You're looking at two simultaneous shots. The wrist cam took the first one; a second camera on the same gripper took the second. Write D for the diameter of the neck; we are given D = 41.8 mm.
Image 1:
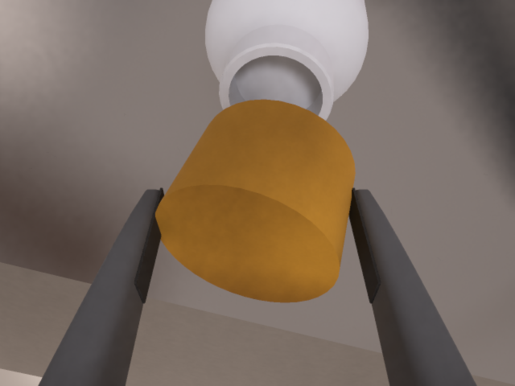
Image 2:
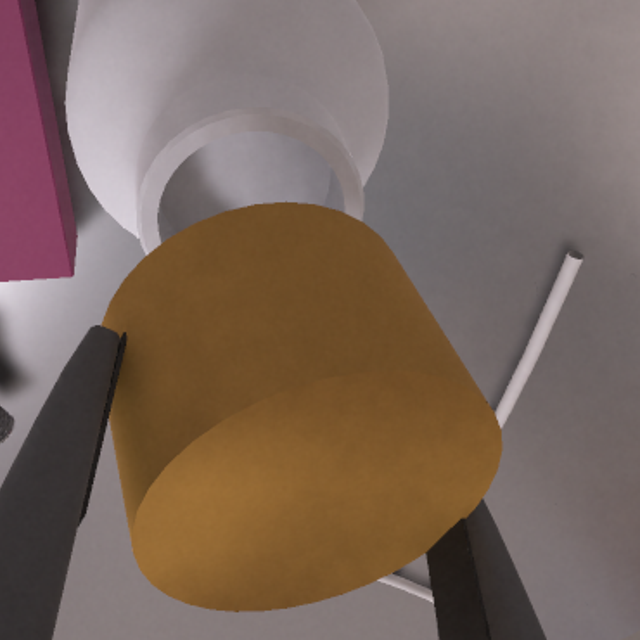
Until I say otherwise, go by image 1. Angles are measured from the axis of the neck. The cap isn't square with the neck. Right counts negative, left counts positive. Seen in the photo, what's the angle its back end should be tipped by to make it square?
-9°
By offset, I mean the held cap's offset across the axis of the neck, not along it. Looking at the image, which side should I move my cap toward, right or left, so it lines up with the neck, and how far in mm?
Left, 3.7 mm
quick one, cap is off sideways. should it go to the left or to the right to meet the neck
to the left
